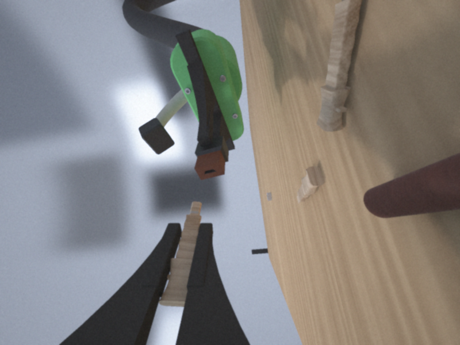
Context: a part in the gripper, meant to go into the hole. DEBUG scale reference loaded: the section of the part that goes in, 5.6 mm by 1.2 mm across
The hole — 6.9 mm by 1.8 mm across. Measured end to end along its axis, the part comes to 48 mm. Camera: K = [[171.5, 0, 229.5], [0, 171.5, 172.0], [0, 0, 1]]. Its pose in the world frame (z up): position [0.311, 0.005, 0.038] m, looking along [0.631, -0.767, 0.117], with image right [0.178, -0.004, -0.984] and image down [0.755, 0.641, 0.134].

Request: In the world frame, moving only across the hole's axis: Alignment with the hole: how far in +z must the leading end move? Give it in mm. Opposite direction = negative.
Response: -11

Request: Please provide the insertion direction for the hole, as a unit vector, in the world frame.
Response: [0.00, -1.00, 0.00]

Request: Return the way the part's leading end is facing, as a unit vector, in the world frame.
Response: [0.02, -1.00, -0.01]

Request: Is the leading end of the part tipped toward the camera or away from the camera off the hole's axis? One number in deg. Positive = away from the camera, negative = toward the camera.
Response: 0.8

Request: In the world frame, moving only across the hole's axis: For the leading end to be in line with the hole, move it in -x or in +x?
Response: -x

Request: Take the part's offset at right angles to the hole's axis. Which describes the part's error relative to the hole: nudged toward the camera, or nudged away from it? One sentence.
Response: It's nudged away from the camera.

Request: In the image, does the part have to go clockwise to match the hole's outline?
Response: No.

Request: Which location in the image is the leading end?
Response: (197,202)

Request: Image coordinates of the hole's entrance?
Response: (209,171)

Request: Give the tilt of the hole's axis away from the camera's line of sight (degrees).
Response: 40.2

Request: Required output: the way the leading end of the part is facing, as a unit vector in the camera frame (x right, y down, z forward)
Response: [0.01, -0.63, 0.78]

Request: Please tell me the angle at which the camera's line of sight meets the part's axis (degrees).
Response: 50.0

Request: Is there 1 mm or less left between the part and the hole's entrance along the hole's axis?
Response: No

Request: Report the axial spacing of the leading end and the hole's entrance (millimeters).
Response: 6

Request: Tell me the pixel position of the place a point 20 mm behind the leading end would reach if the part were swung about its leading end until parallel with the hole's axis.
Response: (190,233)

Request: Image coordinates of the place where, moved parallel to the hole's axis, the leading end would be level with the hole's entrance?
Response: (198,194)

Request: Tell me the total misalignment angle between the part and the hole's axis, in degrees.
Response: 1.0
